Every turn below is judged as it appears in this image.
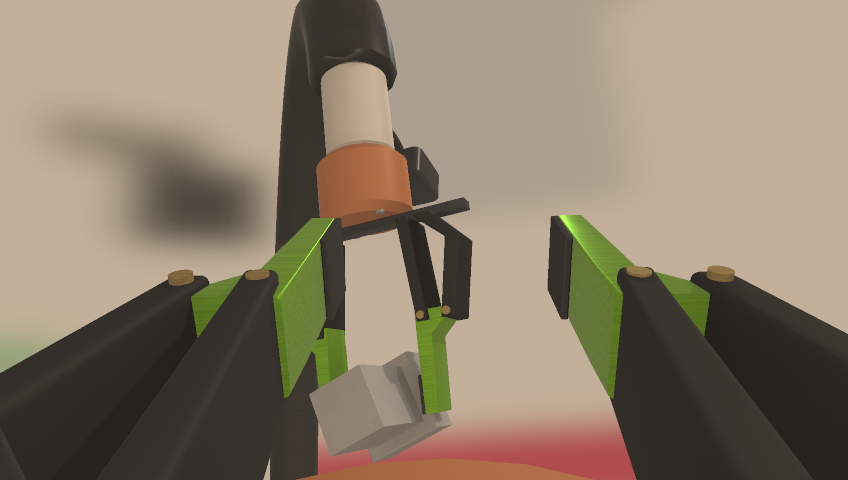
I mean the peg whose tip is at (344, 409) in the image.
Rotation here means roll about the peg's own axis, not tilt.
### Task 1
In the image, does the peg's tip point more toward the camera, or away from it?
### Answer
toward
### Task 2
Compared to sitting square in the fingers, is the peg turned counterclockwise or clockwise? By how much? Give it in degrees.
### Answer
counterclockwise, 20°
